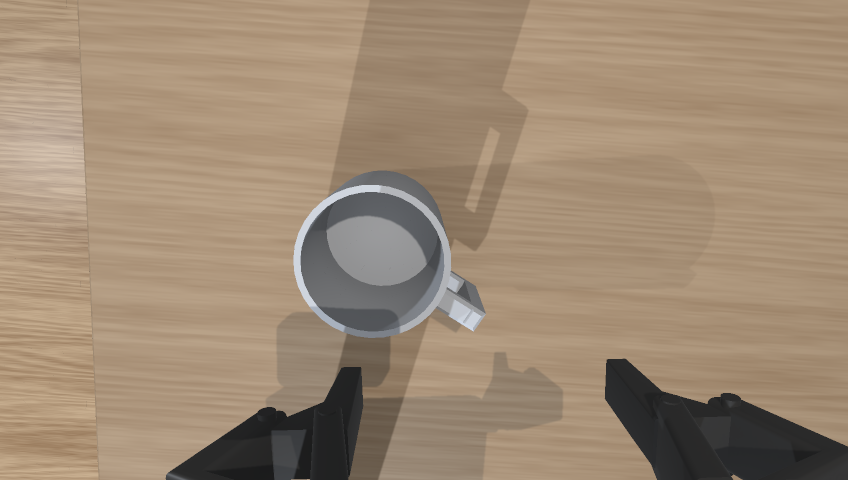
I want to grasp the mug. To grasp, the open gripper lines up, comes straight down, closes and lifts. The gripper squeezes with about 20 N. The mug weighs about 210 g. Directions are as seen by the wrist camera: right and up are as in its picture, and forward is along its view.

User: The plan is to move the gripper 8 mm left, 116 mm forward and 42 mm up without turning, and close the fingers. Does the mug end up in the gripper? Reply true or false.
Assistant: true

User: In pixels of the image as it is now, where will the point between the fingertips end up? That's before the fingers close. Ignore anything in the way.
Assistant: [444, 245]

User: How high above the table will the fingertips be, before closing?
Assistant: 78 mm
